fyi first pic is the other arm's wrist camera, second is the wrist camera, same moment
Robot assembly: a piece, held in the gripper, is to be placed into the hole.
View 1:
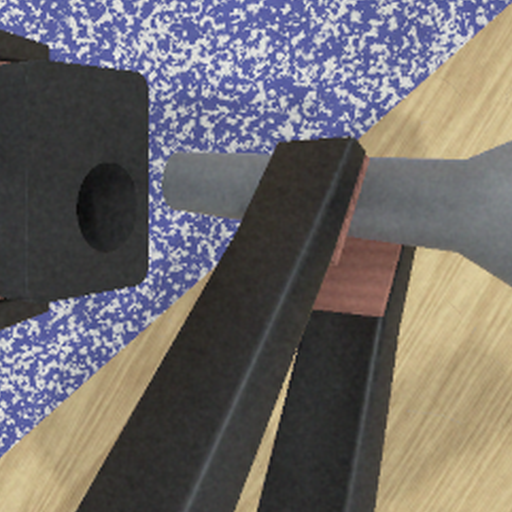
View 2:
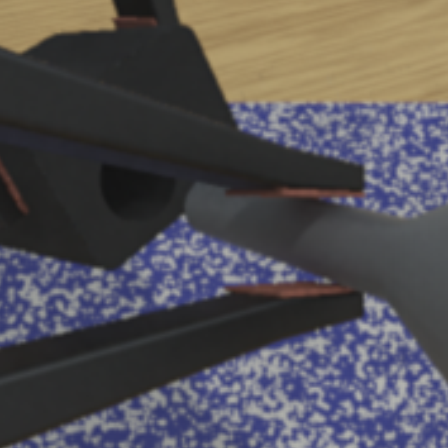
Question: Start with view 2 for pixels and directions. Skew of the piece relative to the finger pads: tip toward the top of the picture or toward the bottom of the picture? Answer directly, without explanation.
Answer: up

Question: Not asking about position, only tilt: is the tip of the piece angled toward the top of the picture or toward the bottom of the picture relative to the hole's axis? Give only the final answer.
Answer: up

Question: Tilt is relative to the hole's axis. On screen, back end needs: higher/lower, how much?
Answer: Higher, 6°

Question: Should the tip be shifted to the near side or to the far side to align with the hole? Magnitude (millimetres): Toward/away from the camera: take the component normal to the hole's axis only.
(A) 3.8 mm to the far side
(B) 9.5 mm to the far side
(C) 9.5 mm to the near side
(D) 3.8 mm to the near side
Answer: C

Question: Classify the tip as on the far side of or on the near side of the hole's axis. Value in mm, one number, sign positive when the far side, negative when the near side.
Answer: 9.5
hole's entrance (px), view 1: (108,207)
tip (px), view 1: (178,180)
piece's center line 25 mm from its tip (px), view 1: (304,192)
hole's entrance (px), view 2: (139,178)
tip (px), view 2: (208,205)
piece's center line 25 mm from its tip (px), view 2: (298,231)
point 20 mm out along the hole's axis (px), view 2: (206,185)
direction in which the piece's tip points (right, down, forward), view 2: [-0.76, -0.18, 0.63]
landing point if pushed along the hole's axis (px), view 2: (177,201)
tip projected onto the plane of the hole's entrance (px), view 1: (138,179)

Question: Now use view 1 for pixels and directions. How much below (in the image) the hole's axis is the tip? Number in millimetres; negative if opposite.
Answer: -5.5

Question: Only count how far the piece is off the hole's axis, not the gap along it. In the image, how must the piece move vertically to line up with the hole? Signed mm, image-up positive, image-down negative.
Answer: -5.5 mm

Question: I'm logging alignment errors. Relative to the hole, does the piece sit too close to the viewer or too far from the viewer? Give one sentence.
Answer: It sits too far from the viewer.

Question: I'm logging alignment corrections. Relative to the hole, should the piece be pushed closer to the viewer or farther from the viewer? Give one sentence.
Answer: It should be pushed closer to the viewer.
